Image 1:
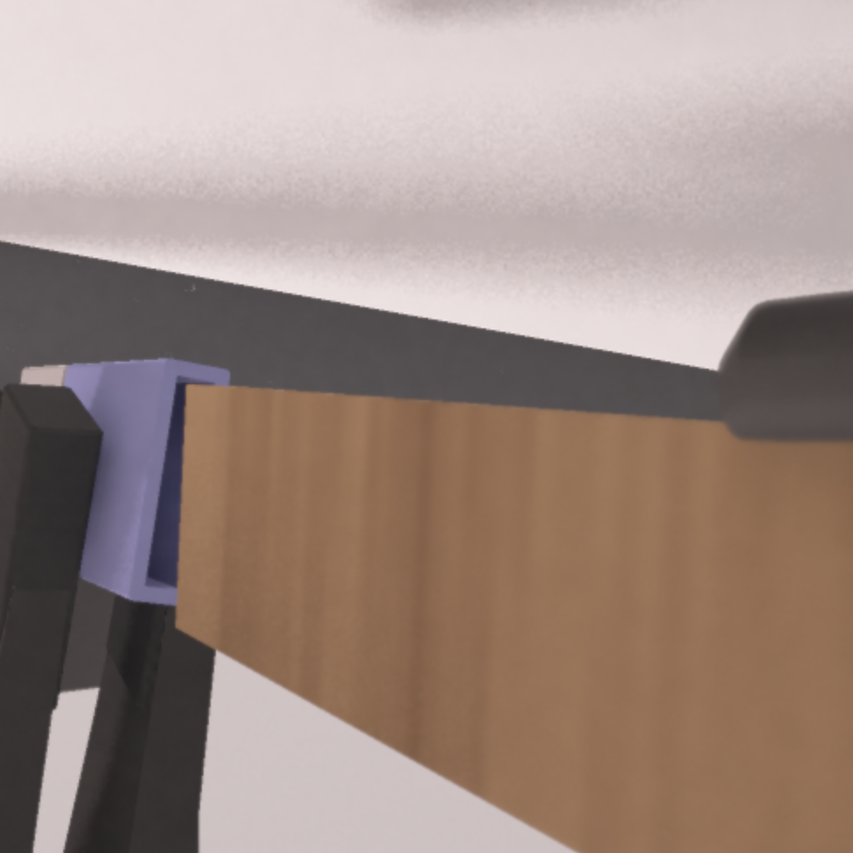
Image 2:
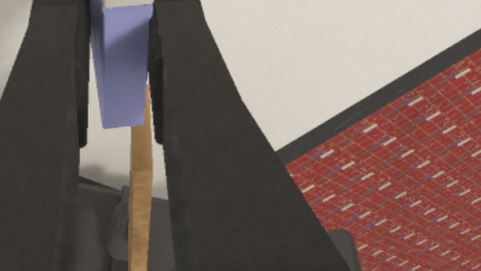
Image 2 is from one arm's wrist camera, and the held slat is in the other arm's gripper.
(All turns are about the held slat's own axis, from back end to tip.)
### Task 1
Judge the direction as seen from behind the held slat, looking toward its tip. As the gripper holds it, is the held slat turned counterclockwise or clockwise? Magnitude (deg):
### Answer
clockwise, 9 degrees
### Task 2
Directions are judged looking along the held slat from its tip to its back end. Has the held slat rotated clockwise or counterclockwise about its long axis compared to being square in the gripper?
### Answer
counterclockwise
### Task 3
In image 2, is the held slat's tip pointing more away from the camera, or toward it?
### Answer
toward
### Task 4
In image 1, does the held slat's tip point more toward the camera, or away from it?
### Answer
away
